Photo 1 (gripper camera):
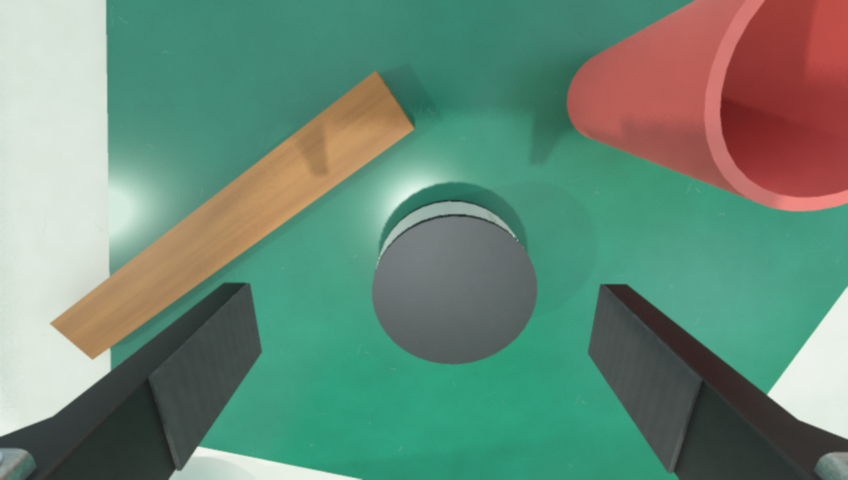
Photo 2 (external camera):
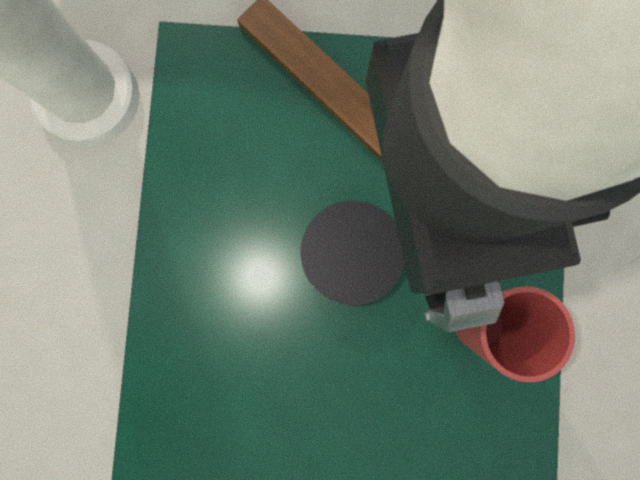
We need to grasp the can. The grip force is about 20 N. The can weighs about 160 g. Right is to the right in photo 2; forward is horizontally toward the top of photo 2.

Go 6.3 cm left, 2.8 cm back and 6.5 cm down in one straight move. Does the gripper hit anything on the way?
No.
